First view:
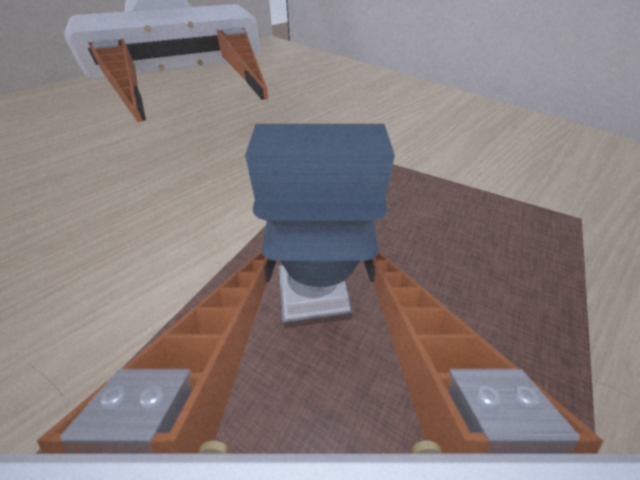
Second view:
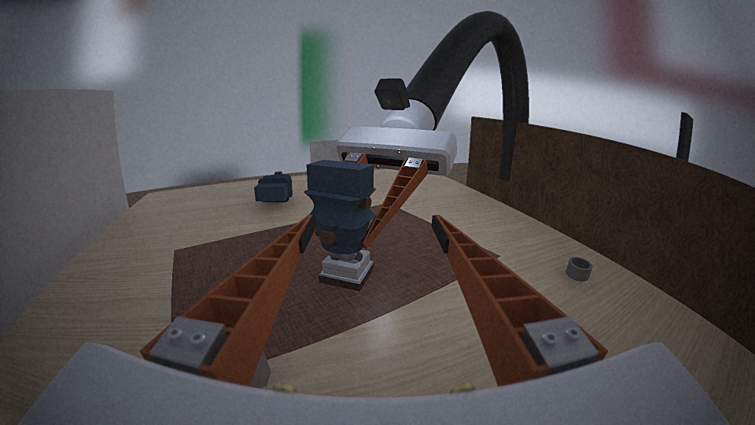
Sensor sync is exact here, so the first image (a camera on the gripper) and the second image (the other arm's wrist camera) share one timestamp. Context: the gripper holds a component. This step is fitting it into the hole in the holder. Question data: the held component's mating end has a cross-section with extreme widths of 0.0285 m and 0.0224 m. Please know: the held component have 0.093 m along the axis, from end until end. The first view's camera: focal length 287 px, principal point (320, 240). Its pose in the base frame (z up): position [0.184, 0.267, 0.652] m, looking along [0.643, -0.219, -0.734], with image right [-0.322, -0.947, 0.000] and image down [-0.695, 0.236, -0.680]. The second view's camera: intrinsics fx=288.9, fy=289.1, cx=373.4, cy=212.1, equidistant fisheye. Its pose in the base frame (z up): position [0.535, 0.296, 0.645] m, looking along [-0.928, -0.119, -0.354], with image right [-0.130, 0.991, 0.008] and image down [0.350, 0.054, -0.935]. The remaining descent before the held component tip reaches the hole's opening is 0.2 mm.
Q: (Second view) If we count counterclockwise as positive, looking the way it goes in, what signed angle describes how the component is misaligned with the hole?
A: -9°
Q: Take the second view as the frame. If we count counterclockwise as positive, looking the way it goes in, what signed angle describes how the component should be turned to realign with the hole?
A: 9°
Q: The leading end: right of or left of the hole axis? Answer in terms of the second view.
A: Left
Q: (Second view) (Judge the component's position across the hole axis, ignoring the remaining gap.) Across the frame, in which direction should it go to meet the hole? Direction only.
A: right
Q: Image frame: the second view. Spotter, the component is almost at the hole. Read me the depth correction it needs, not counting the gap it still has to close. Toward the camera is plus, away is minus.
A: +1.7 mm
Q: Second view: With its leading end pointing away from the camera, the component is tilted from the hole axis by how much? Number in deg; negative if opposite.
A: 0
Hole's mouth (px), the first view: (313, 275)
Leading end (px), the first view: (320, 274)
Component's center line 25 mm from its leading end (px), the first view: (320, 248)
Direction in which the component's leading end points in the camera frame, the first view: [0.00, 0.68, 0.73]
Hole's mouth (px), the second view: (346, 256)
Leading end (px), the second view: (342, 255)
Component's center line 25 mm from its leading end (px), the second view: (341, 233)
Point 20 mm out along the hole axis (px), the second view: (345, 238)
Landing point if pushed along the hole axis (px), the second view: (342, 255)
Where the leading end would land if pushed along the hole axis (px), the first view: (320, 274)
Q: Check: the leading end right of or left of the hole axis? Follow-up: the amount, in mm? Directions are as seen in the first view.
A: 4.3 mm right
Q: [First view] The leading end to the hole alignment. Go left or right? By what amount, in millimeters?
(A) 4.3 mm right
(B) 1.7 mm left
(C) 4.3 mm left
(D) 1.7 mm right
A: C
